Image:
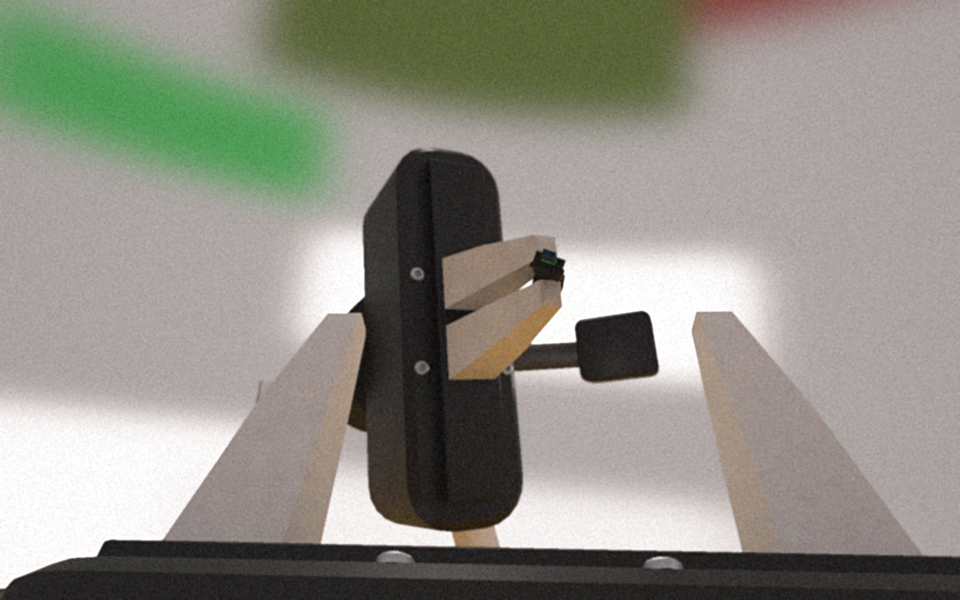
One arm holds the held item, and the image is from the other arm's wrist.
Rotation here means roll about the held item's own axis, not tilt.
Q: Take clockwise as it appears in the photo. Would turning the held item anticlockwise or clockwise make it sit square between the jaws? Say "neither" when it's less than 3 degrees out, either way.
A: anticlockwise
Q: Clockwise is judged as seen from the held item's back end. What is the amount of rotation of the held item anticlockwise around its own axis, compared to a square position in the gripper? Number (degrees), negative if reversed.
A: +25
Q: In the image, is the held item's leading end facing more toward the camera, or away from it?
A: toward
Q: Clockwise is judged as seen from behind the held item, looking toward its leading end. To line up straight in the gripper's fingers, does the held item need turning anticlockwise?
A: no
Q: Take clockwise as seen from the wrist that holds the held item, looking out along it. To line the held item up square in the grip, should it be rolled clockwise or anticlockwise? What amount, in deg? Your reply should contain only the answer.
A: 25 degrees clockwise
